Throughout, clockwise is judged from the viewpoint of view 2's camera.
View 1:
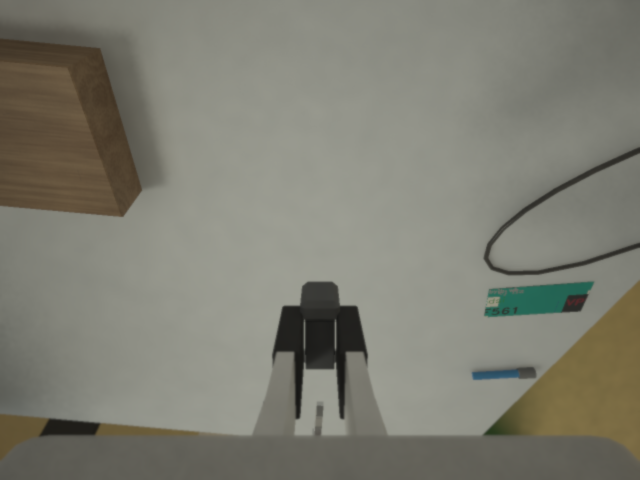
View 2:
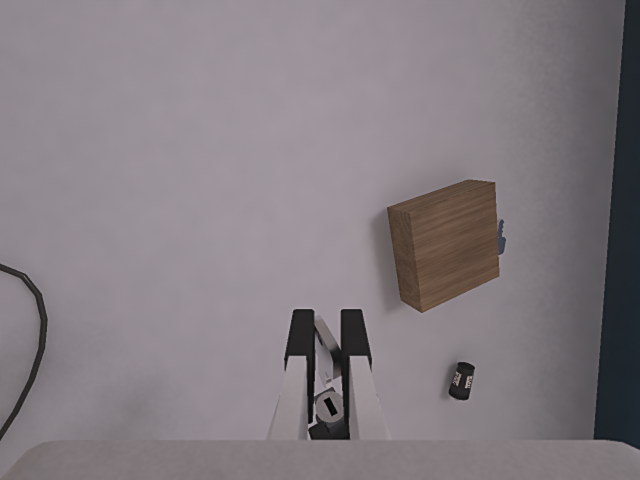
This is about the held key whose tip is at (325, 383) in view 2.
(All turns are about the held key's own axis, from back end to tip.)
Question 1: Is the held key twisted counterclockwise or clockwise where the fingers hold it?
counterclockwise
